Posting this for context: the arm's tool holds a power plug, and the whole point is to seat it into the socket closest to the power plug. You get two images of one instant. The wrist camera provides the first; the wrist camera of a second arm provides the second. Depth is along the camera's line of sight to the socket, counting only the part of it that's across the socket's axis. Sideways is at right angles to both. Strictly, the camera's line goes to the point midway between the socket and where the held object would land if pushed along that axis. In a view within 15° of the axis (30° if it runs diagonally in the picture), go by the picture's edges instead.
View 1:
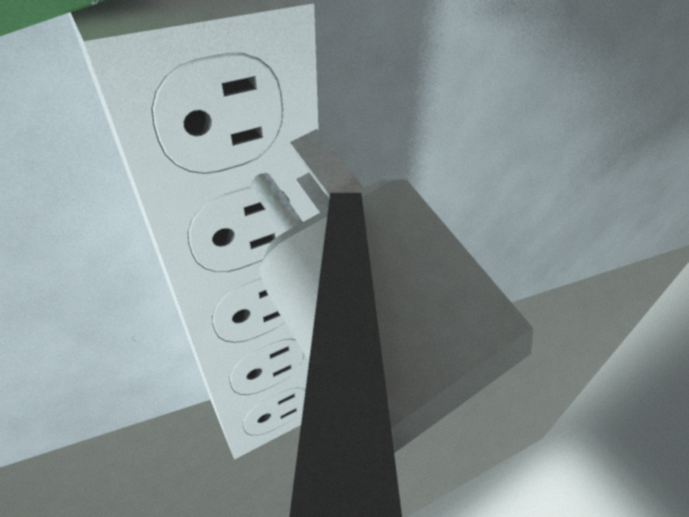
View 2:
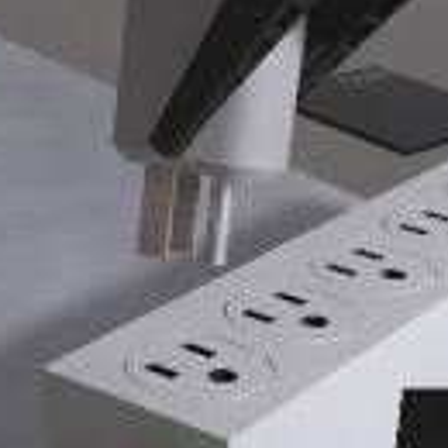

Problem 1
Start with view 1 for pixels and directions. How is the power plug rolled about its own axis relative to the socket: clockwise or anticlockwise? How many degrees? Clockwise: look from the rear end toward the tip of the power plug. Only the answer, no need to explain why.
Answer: anticlockwise, 11°
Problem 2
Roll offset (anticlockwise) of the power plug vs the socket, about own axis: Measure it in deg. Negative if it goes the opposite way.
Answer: 11
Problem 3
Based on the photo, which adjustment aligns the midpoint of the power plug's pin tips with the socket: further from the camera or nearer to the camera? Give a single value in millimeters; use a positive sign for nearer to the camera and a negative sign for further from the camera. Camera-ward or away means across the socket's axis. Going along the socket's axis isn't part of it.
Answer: 4.6
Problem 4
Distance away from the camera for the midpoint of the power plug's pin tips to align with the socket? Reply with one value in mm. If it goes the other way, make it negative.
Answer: -4.6
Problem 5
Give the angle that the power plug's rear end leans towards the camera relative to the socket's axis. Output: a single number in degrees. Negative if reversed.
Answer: -17
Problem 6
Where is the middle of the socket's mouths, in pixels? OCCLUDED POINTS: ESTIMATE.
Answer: [222, 117]
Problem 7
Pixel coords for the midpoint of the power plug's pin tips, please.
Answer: [284, 167]
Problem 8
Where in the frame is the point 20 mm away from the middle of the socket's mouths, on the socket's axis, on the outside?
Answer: [255, 158]
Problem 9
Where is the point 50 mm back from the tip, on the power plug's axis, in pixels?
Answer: [429, 367]
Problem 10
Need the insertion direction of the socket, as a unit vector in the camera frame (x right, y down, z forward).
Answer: [-0.50, -0.60, 0.62]
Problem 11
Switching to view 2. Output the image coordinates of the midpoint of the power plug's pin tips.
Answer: [188, 260]
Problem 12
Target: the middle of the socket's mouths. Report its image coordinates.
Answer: [200, 367]
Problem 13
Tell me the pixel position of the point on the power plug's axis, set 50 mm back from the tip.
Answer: [217, 10]
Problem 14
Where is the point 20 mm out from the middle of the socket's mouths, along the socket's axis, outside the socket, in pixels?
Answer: [201, 280]
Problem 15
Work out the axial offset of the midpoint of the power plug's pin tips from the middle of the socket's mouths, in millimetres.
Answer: 22.3 mm
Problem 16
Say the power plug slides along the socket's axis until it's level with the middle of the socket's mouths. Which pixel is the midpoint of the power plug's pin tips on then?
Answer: [186, 356]
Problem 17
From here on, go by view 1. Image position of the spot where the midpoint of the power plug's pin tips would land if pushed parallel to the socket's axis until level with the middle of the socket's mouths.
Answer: [245, 121]
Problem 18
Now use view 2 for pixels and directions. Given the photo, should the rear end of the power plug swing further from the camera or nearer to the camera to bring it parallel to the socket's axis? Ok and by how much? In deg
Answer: nearer, 16°
